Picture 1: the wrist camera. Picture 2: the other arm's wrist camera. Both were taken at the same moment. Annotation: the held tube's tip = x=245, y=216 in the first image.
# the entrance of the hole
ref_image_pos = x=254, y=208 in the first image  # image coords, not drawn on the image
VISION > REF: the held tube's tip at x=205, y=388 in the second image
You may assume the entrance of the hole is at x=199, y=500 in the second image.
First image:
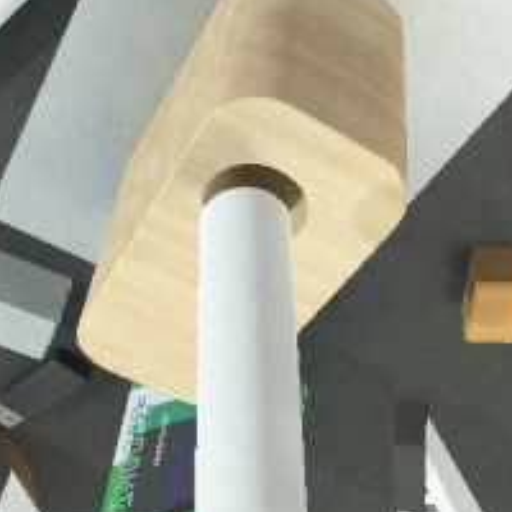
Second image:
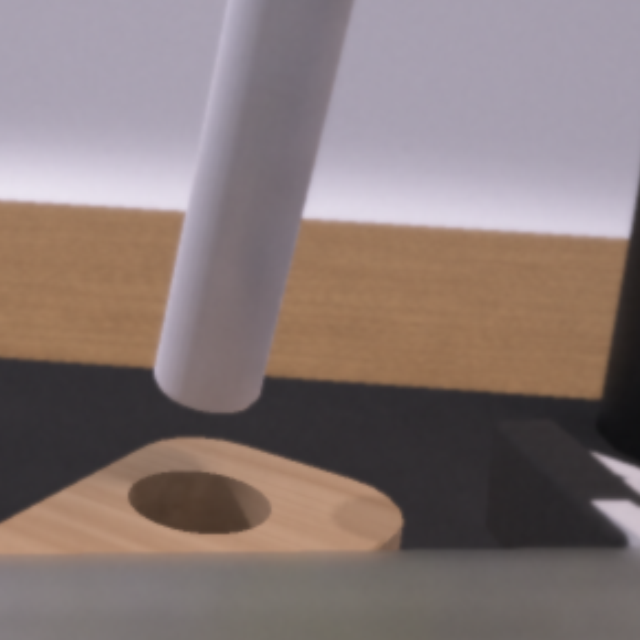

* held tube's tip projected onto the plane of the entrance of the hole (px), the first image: x=252, y=168
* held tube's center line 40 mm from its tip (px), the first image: x=250, y=476
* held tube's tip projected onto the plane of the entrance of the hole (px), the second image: x=197, y=474
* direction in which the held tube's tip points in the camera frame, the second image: [-0.14, 0.90, 0.41]

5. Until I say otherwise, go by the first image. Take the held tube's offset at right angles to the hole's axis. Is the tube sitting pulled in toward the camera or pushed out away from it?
Pulled in toward the camera, 7 mm.

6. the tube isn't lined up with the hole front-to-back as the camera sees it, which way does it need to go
back, away from the camera

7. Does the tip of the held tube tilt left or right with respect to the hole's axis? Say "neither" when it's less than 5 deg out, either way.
left

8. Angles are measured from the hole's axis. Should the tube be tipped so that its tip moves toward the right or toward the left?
Its tip should move toward the right.
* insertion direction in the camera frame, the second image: [-0.05, 0.96, 0.28]
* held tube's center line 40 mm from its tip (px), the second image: x=279, y=51
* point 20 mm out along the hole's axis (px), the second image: x=213, y=333

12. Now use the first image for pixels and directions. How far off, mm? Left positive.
1 mm

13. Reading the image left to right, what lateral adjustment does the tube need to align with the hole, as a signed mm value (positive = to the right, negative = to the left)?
+1 mm
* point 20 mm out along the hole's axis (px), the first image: x=241, y=300

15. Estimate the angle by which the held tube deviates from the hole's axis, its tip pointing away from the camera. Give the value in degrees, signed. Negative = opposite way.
-6.7

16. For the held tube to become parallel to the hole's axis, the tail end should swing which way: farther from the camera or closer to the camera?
closer
